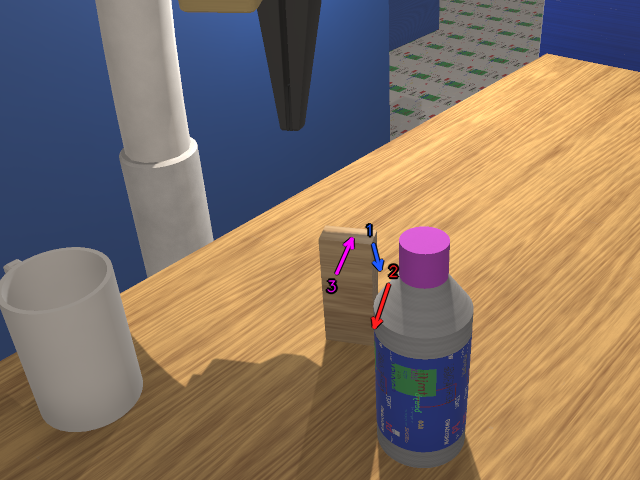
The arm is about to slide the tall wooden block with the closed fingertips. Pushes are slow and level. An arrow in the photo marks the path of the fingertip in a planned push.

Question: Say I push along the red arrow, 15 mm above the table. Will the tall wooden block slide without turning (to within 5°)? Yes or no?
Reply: No
